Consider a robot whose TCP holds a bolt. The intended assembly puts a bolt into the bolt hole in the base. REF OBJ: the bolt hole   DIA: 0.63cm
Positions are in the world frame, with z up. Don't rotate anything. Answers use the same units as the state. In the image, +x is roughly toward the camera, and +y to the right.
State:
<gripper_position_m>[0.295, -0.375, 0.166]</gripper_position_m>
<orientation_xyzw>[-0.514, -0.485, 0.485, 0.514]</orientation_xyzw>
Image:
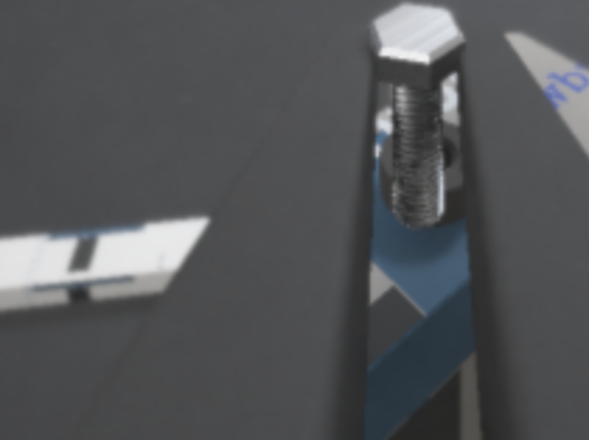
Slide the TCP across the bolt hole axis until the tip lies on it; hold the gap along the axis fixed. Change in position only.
[-0.015, 0.003, 0.000]
